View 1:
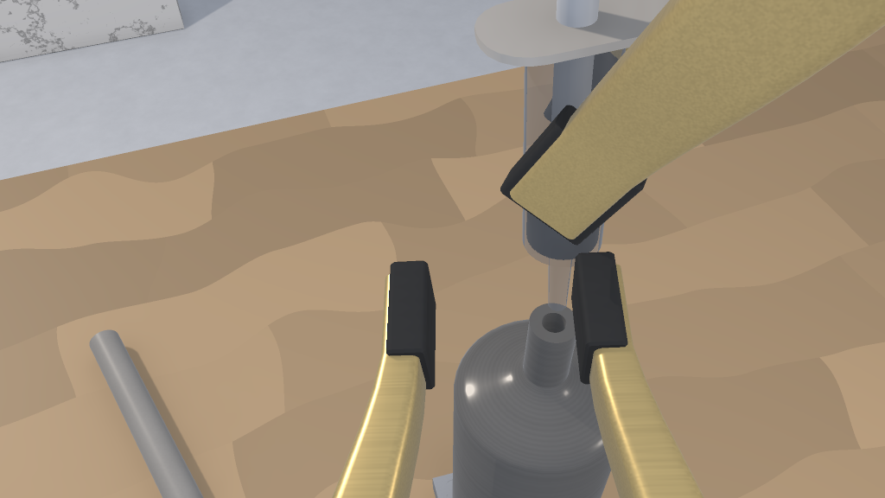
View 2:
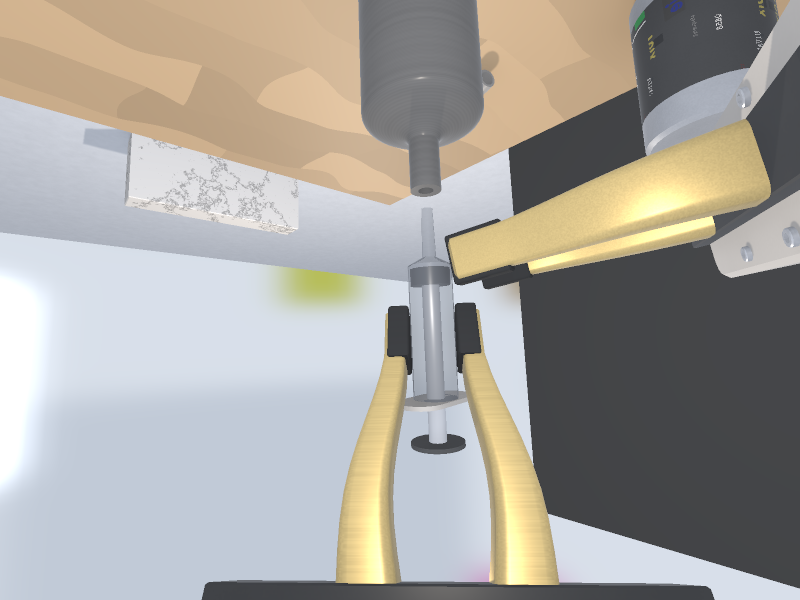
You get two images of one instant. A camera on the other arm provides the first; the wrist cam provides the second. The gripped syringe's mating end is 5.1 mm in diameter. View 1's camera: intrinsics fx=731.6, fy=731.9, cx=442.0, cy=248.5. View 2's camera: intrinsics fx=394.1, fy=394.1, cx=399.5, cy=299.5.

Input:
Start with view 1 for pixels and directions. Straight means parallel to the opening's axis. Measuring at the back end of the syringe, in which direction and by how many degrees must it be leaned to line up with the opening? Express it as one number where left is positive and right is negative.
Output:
-4°
